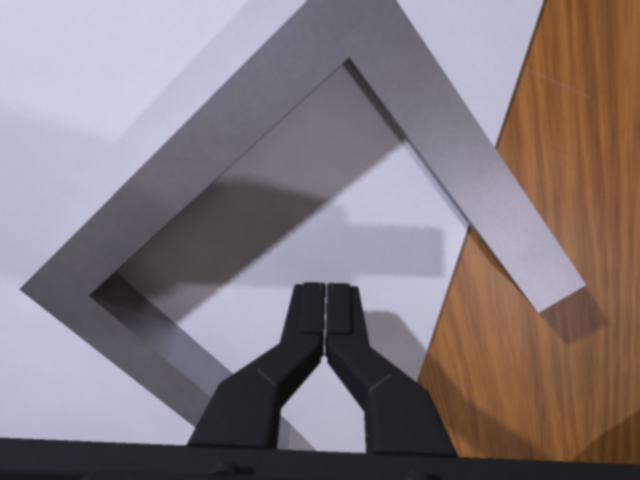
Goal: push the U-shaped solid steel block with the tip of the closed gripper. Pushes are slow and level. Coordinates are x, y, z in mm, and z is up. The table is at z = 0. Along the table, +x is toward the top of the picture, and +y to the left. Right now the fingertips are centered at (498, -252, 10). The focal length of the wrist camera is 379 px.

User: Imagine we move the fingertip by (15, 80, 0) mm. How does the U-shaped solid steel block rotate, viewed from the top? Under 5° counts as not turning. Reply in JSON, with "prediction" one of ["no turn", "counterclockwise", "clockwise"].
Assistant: {"prediction": "clockwise"}
